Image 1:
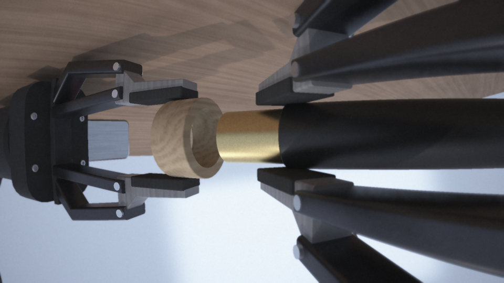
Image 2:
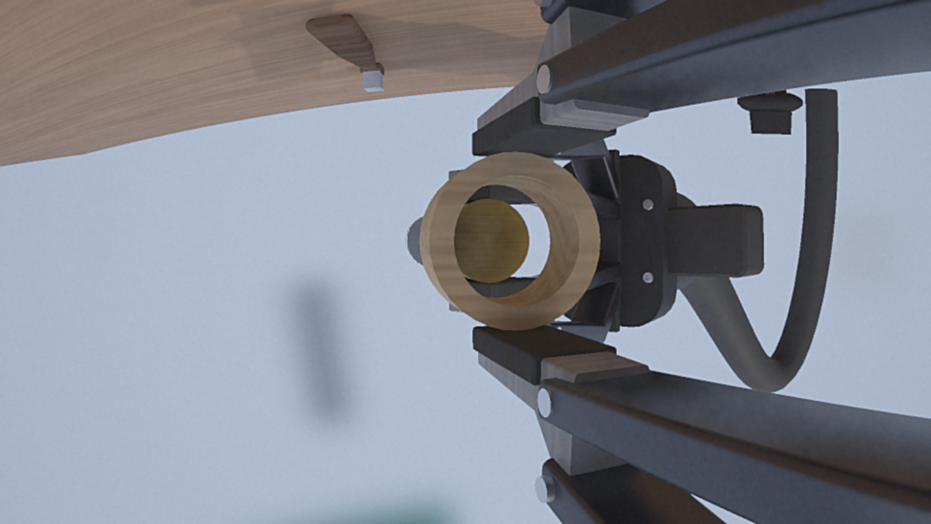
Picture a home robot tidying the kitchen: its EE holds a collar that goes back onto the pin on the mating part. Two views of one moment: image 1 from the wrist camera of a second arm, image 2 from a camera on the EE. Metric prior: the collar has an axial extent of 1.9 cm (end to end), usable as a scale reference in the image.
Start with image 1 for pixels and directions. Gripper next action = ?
It's lined up and straight, so push it straight on.
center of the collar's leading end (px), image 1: (207, 138)
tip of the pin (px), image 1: (229, 137)
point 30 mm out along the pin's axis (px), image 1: (177, 138)
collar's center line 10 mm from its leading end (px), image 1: (190, 138)
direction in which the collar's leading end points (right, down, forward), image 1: [0.91, -0.01, -0.41]
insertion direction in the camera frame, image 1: [0.91, -0.01, -0.41]
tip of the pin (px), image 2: (489, 240)
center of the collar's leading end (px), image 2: (496, 241)
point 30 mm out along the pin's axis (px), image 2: (521, 240)
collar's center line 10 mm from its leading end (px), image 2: (507, 241)
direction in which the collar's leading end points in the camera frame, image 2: [-0.19, -0.04, 0.98]
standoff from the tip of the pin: 0.0121 m
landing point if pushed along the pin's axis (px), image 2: (485, 241)
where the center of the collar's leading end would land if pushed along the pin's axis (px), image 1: (230, 137)
